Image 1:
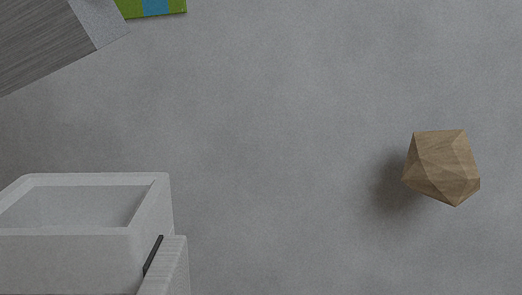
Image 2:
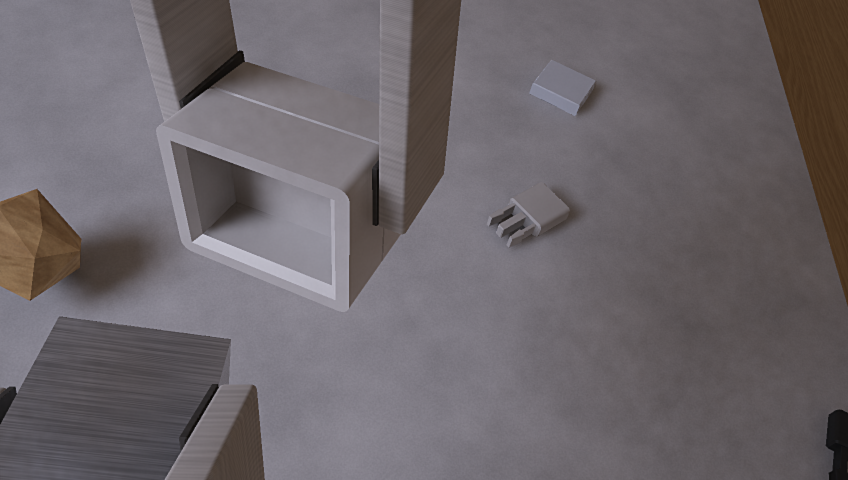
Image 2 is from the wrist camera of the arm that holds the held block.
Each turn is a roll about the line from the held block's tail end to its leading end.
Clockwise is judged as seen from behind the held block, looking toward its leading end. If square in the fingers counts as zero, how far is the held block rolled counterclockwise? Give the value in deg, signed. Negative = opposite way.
-13
